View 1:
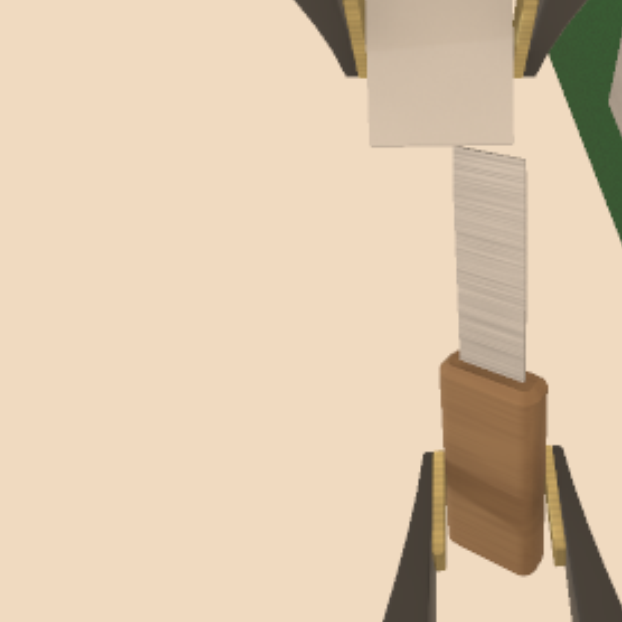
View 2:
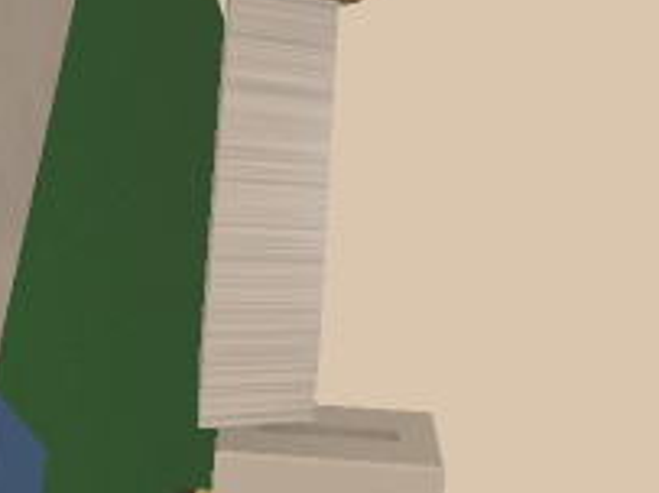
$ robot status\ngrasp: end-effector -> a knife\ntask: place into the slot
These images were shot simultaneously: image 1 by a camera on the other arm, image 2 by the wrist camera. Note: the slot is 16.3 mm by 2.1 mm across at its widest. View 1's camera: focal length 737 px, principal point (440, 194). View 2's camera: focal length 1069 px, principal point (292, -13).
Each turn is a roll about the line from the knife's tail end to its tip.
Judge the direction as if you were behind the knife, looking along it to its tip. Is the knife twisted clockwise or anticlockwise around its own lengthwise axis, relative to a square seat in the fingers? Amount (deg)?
31° anticlockwise

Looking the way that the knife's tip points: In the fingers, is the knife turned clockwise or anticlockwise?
anticlockwise

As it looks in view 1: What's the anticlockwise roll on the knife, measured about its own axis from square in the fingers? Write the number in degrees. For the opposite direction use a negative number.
-31
